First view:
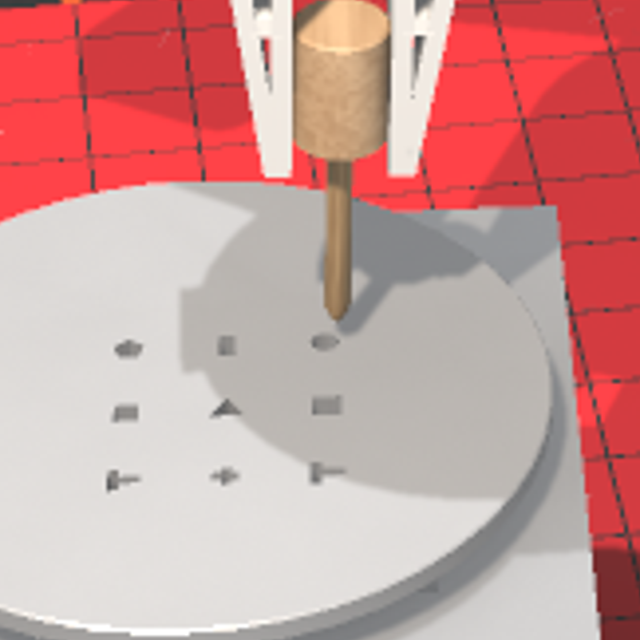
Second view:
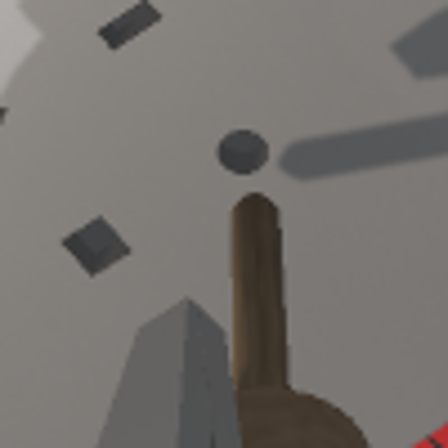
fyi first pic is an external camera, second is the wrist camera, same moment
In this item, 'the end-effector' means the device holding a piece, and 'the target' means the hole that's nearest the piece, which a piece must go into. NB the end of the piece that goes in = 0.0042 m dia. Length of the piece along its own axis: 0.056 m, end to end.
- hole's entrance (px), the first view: [325, 342]
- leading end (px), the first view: [337, 317]
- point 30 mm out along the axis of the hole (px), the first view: [318, 190]
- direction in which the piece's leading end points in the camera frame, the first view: [-0.05, 0.81, 0.59]
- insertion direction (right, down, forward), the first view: [-0.01, 0.80, 0.60]
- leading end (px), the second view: [254, 200]
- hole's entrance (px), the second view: [243, 152]
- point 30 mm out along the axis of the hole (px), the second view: [237, 349]
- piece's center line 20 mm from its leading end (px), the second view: [260, 339]
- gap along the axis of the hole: 5 mm
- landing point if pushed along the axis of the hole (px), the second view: [255, 170]
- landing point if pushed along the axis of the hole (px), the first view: [338, 342]

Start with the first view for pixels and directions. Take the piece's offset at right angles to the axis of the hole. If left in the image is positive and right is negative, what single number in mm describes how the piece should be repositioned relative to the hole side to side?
+2 mm

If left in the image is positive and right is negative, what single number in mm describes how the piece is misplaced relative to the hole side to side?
-2 mm

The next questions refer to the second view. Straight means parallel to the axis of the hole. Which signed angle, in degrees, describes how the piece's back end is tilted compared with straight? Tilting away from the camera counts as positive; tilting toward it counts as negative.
+2°

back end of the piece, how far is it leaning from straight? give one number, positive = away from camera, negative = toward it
+2°
